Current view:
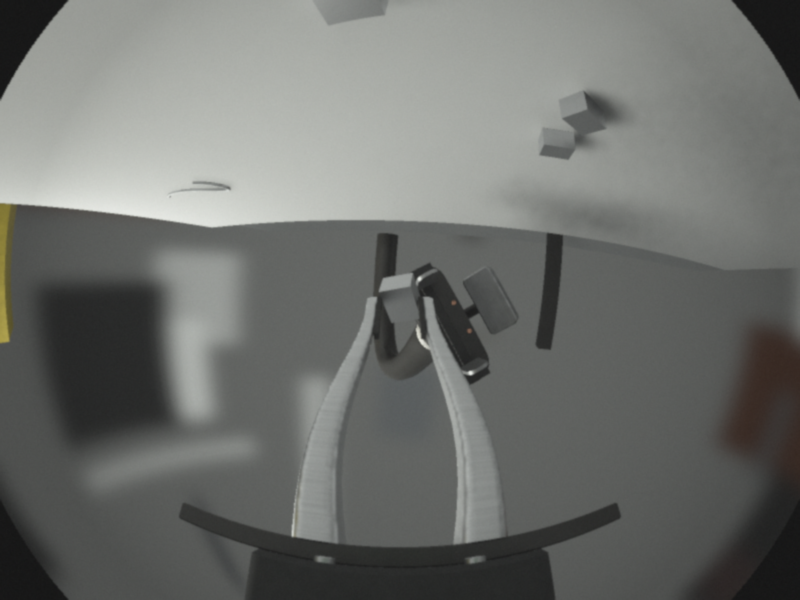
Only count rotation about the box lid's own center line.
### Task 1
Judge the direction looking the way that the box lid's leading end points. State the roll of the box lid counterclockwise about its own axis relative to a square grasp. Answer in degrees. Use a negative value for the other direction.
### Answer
17
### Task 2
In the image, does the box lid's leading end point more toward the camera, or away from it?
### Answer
Away
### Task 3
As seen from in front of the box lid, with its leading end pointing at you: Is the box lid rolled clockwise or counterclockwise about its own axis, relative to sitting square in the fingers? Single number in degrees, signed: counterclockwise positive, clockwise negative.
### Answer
-17
